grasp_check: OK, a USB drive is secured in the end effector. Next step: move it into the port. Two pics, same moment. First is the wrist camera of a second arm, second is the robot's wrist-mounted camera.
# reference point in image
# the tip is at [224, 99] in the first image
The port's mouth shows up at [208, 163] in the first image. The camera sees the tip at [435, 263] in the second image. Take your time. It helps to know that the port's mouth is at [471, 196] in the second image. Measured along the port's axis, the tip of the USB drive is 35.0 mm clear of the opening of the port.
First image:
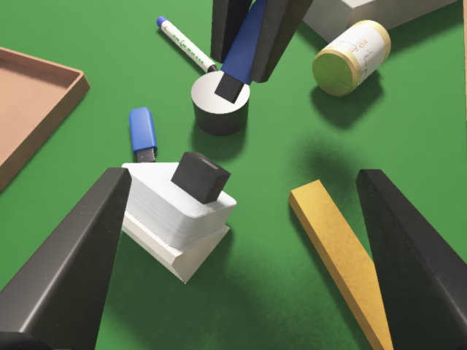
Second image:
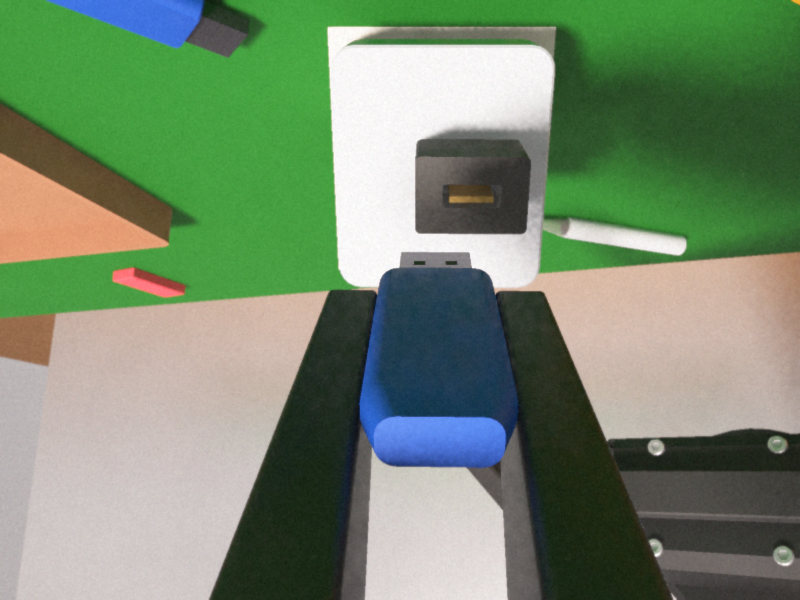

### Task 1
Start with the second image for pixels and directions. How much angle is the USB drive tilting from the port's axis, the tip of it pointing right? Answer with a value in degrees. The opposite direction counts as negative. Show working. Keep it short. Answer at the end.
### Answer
Tip at [435, 263]
50 mm back along its center line: [439, 425]
If it were straight, that would be at [439, 425]
The difference has a component of 0.0 px right
At about 9.03 px/mm, that's 0.0 / 9.03 = 0.0 mm
Its rear end leans asin(0.0 / 50) = 0° that way
Answer: 0
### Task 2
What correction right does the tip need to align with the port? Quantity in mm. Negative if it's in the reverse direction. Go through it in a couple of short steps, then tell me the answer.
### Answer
Tip at [435, 263], port at [471, 196]
Gap along the axis ≈ 35.0 mm
Pushed straight in, it lands at [433, 205]
Its miss has a component of 38.9 px left
Scale that way ≈ 4.6 px/mm
Offset = 38.9 / 4.6 = 8.5 mm
Answer: +8.5
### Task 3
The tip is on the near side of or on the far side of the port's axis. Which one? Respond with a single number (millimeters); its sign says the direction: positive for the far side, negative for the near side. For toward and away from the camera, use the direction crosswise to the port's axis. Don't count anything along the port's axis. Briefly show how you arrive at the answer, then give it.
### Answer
The second image: tip at [435, 263], port at [471, 196]
The first image: tip at [224, 99], port at [208, 163]
Let g be the gap along the axis, d the offset away from the second image's camera, and s the offset to the right in the second image
s ≈ -8.5 mm
In the second image it looks 9.9 mm out along the axis: 0.28 g + 0.96 d + 0.09 s = 9.9
In the first image it looks 34.3 mm out along the axis: 0.97 g - 0.23 d - 0.07 s = 34.3
Solving: g = 35.0 mm, d = 0.9 mm
Answer: +0.9
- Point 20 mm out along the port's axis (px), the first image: [224, 131]
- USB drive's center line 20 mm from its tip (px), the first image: [241, 63]
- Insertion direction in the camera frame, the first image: [-0.47, 0.85, 0.24]
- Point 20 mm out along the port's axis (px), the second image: [477, 225]
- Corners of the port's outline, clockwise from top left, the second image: [442, 184], [501, 184], [500, 208], [442, 207]
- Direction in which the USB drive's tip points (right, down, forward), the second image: [0.02, -0.41, 0.91]
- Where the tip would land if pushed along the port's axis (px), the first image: [195, 155]
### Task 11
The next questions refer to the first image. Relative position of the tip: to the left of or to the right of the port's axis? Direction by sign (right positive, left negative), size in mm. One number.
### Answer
-8.4
